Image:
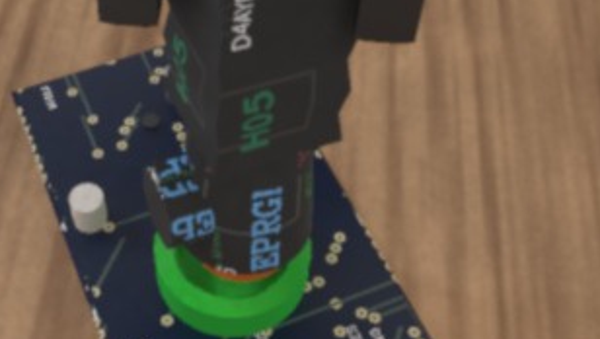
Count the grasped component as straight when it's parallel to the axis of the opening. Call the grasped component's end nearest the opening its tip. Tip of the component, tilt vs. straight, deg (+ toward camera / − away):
7.8°
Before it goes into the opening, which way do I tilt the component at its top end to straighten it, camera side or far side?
Camera side
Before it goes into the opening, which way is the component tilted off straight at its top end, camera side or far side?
Far side
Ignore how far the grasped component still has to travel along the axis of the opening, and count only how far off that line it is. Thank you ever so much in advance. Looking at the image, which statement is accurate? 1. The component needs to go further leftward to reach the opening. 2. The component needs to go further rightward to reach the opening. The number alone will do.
1
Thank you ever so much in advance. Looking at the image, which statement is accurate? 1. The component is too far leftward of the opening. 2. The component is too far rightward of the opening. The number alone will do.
2
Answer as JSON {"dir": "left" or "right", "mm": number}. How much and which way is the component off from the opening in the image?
{"dir": "right", "mm": 2}
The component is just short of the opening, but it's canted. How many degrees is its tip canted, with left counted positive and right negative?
+1.5°
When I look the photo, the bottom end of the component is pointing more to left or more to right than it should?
left
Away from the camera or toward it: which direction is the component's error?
Toward the camera.
